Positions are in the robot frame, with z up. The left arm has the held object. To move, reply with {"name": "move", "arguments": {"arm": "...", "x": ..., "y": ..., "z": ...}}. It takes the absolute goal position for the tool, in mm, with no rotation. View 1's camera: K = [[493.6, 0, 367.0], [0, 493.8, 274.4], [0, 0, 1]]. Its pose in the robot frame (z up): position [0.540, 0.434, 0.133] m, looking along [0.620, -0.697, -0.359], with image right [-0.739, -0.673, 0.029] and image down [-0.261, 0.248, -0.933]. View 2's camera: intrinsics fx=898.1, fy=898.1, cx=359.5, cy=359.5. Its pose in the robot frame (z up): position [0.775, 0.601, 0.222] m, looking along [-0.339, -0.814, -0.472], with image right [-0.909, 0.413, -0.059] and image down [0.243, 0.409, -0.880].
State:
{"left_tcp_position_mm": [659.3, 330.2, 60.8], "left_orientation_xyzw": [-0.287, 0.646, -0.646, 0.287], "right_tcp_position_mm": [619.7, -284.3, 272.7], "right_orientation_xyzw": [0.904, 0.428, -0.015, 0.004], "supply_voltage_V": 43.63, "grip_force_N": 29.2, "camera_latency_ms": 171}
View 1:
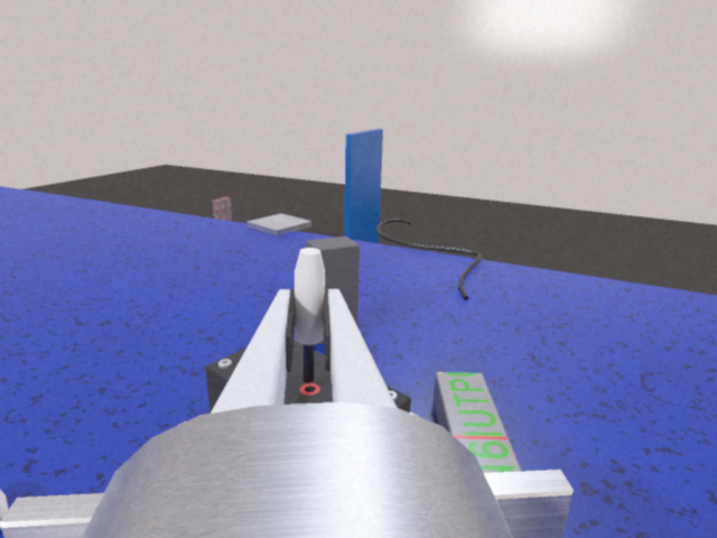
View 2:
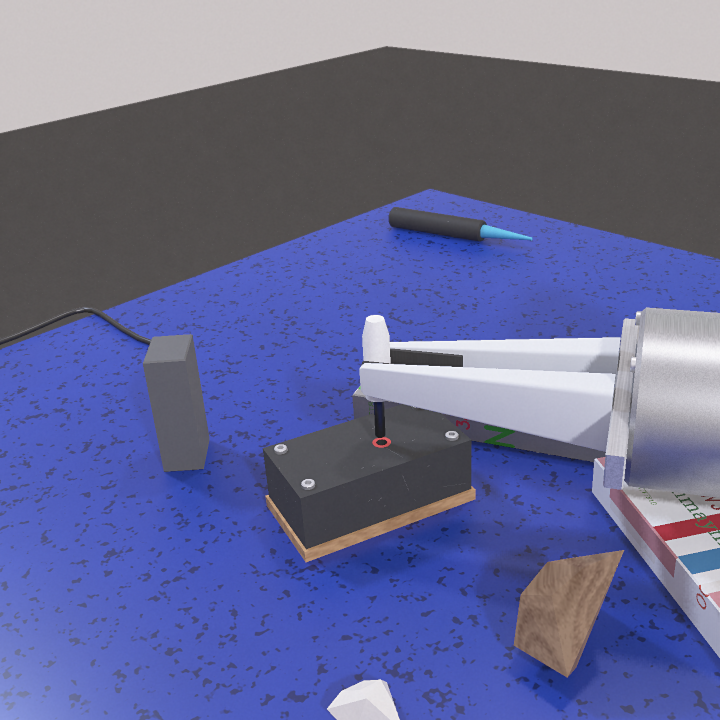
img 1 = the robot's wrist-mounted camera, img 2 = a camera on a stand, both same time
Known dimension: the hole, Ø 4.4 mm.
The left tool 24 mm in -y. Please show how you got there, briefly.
Now at [659.3, 330.2, 60.8]
Move by [0.0, -24.0, 0.0]
x: 659.3 + 0.0 = 659.3
y: 330.2 - 24.0 = 306.2
z: 60.8 + 0.0 = 60.8
Final answer: {"name": "move", "arguments": {"arm": "left", "x": 659.3, "y": 306.2, "z": 60.8}}

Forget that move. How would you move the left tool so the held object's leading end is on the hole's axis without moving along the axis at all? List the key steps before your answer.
Now at [659.3, 330.2, 60.8]
Move by [-0.5, -0.2, 0.0]
x: 659.3 - 0.5 = 658.8
y: 330.2 - 0.2 = 330.0
z: 60.8 + 0.0 = 60.8
Final answer: {"name": "move", "arguments": {"arm": "left", "x": 658.8, "y": 330.0, "z": 60.8}}
